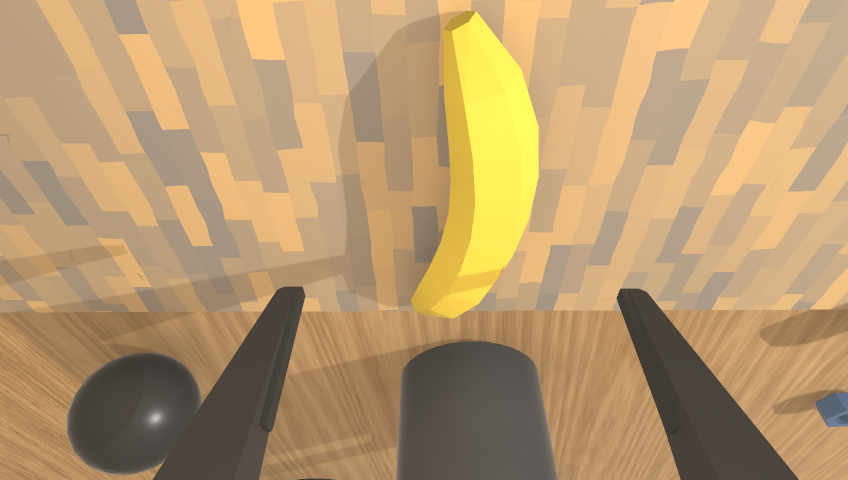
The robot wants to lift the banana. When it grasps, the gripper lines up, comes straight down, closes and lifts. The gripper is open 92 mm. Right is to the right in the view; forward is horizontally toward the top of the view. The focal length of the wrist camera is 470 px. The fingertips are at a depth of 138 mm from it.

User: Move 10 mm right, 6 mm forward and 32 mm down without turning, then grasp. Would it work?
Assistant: Yes
